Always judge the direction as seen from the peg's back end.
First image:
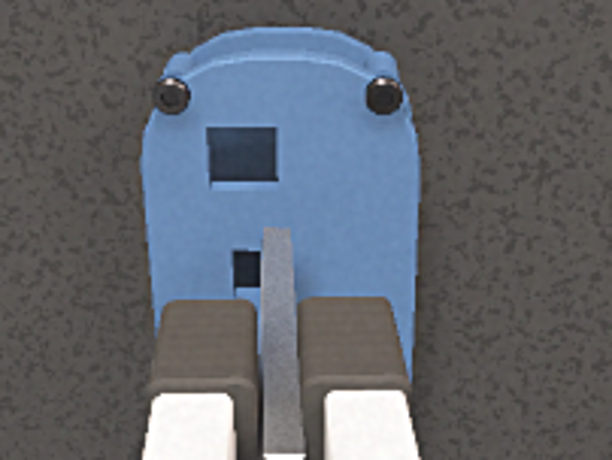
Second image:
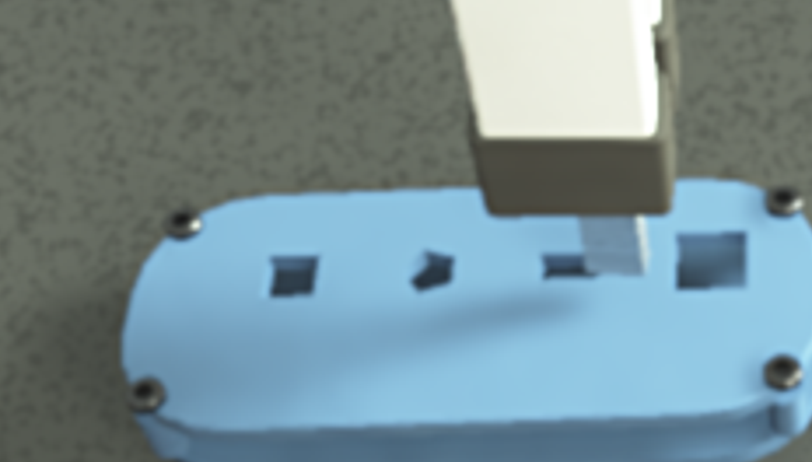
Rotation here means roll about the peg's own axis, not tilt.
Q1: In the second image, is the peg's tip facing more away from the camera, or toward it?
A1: Away
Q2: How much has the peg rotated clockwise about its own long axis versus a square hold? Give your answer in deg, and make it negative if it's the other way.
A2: 5
